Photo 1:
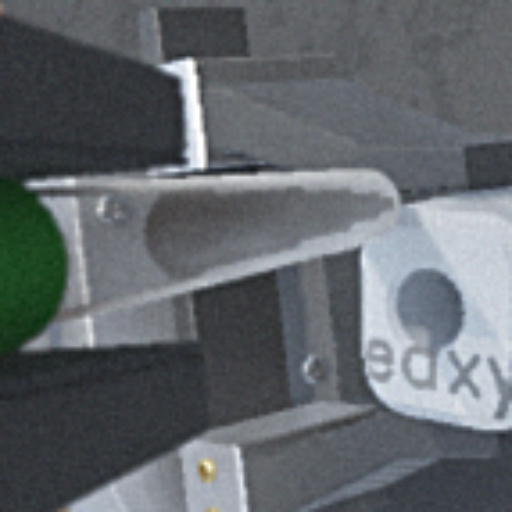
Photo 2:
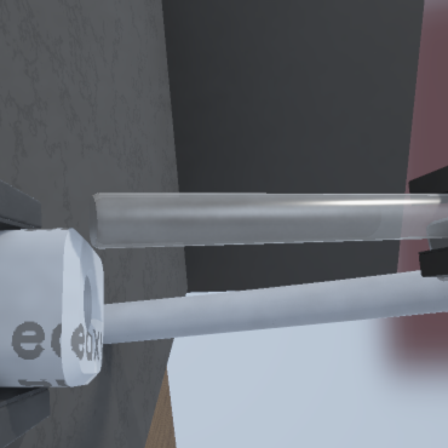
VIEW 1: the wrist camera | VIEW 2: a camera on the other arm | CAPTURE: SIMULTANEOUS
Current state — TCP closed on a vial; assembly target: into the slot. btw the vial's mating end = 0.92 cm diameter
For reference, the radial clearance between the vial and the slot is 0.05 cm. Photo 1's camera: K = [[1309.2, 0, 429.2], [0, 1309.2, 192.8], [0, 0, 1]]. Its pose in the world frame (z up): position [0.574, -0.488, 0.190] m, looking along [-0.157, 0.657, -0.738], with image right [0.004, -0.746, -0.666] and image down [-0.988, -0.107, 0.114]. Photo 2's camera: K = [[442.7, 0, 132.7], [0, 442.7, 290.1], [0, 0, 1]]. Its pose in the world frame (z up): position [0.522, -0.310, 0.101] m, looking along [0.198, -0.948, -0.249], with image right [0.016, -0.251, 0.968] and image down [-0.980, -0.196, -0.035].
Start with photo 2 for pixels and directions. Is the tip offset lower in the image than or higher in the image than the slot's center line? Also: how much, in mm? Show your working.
Tip at (92, 221), slot at (91, 302)
Gap along the axis ≈ 1.6 mm
Pushed straight in, it lands at (82, 221)
Its miss has a component of 81.5 px up in the image
Scale that way ≈ 5.8 px/mm
Offset = 81.5 / 5.8 = 14.1 mm
So: higher, 14.1 mm
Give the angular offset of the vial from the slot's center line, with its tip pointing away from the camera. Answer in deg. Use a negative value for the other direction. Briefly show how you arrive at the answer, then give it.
If it were straight, the vial would be seen about 79° from end-on
It's seen about 100° from end-on
Its rear end leans 100 - 79 = 21° farther from the camera, so its tip points closer to the camera
So: -21
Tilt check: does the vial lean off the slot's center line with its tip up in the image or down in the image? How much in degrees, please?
down, 1°
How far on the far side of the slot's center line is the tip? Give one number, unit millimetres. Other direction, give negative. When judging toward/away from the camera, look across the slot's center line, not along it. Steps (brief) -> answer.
Photo 2: tip at (92, 221), slot at (91, 302)
Photo 1: tip at (366, 206), slot at (425, 310)
Let g be the gap along the axis, d the offset away from photo 2's camera, and s the offset downward in photo 2
s ≈ -14.0 mm
In photo 2 it looks 0.4 mm out along the axis: 0.98 g + 0.21 d + 0.02 s = 0.4
In photo 1 it looks 2.8 mm out along the axis: 0.59 g - 0.8 d + 0.11 s = 2.8
Solving: g = 1.6 mm, d = -4.2 mm
So: -4.2
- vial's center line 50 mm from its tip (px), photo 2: (344, 217)
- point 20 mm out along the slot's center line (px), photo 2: (204, 301)
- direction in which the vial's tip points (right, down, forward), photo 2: [-0.96, 0.05, -0.26]
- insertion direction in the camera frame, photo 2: [-0.99, 0.02, 0.11]
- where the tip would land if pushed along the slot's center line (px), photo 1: (374, 204)
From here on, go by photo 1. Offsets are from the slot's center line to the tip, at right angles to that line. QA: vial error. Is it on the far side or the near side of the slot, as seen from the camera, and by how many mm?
Far side, 3.4 mm
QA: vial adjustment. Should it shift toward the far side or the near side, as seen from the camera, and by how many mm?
Near side, 3.4 mm
